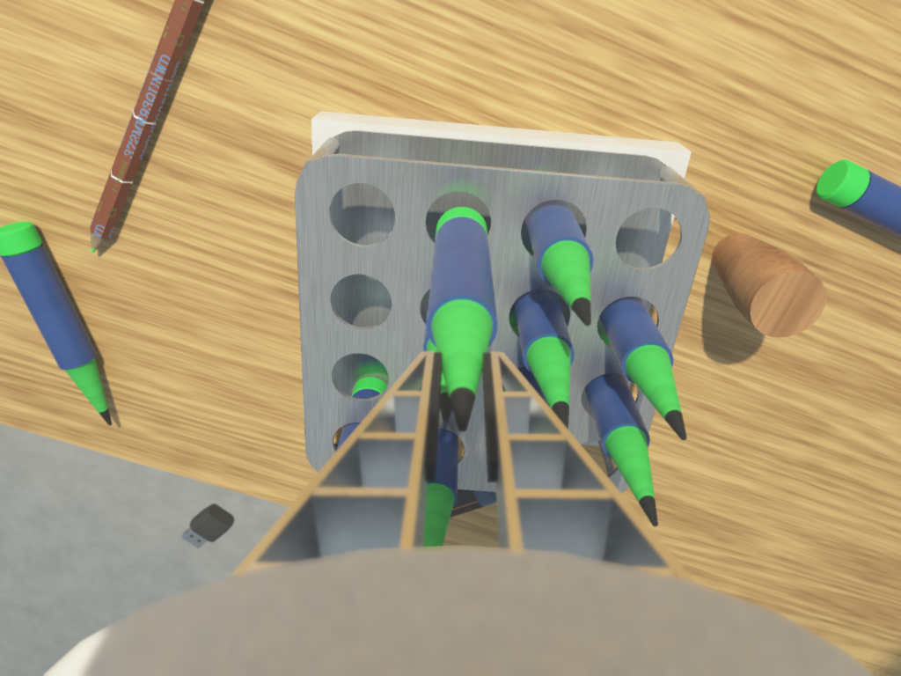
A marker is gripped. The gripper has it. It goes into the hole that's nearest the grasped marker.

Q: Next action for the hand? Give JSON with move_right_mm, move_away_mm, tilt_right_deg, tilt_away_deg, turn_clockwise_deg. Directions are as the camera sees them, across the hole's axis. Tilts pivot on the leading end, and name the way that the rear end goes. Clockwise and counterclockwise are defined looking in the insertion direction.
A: {"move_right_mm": -1.2, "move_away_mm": 0.0, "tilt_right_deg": 0, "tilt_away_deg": 0, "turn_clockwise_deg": 0}
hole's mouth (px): (458, 223)
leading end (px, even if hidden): (461, 230)
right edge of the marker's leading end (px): (483, 231)
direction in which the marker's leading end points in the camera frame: [0.01, -0.49, 0.87]
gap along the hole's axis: 7 mm
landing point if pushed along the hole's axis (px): (461, 223)
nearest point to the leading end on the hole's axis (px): (458, 230)
